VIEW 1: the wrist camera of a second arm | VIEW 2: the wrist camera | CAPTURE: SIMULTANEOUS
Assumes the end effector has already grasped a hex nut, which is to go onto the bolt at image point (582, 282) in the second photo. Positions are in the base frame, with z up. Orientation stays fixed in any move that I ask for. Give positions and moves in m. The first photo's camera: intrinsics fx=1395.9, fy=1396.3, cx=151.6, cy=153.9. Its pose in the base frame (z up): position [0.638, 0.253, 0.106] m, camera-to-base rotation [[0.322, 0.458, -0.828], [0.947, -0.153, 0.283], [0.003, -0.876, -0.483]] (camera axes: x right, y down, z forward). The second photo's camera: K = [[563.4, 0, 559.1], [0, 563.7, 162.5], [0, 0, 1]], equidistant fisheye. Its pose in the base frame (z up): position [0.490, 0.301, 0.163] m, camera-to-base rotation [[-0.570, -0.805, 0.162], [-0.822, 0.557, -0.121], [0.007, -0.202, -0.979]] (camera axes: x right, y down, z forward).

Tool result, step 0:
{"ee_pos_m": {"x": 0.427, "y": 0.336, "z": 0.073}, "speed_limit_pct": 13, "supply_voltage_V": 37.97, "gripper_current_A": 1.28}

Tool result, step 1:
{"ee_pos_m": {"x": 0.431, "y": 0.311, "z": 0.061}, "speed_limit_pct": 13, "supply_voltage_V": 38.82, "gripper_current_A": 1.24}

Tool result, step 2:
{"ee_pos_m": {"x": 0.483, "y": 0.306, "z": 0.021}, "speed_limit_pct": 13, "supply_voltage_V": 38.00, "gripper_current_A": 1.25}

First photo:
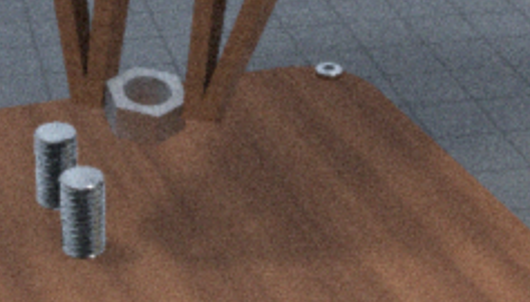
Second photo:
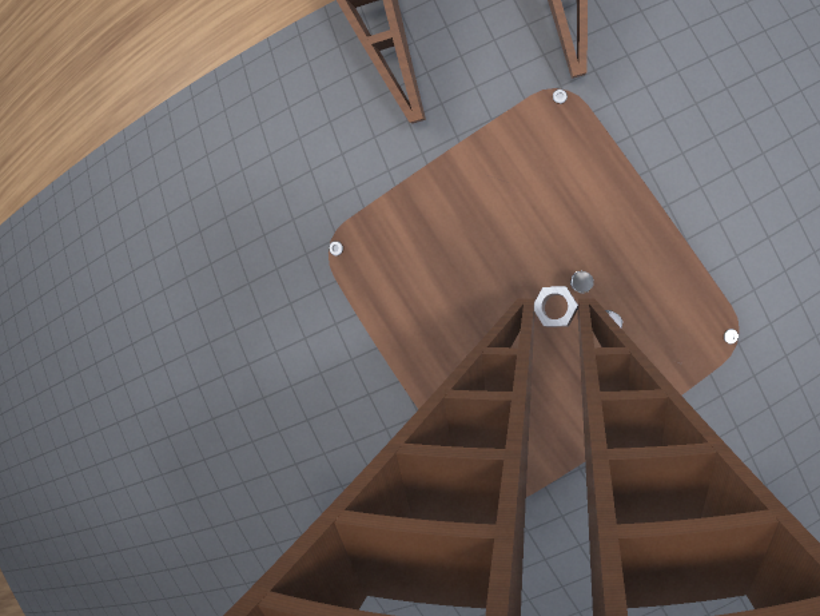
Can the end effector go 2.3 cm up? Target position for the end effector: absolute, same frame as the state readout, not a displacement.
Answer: {"x": 0.483, "y": 0.306, "z": 0.044}
